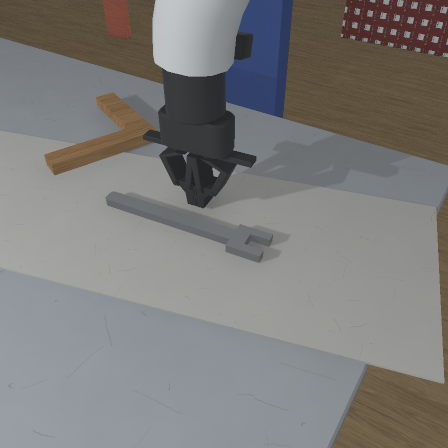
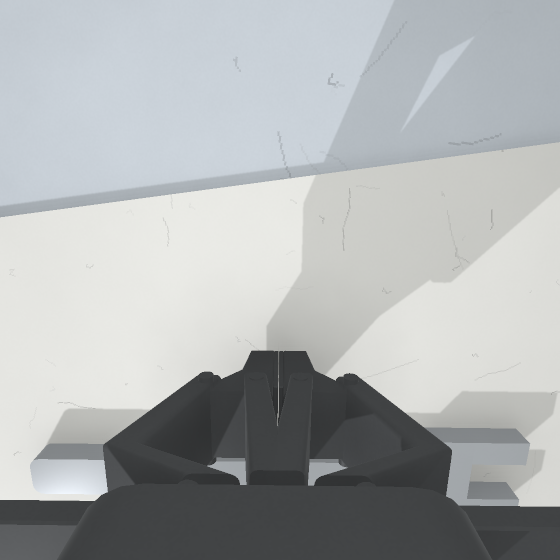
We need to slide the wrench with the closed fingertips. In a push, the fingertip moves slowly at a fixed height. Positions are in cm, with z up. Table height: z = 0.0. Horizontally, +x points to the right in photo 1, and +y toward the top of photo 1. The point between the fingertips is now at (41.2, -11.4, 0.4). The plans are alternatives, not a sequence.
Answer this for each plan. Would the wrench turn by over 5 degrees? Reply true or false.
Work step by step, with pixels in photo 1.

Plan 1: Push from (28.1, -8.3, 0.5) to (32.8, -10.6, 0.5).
Center of mass: (189, 223)
Path: (88, 183) to (125, 195)
Looking along the push, its line passes 1.1 cm left of the center of mass.
The fingertip meets that side 52° from head-on, so it slides along it, and the force ends up near the center of mass.
Answer: false

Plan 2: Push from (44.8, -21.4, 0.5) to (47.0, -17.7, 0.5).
Center of mass: (189, 223)
Path: (234, 265) to (255, 238)
Looking along the push, its line passes 7.0 cm right of the center of mass.
Pushing on the right turns it counterclockwise.
Answer: true

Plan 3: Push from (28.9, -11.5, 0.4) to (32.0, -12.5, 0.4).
Center of mass: (189, 223)
Path: (89, 201) to (115, 206)
Looking along the push, its line passes 0.1 cm left of the center of mass.
That leaves almost no lever to turn it.
Answer: false
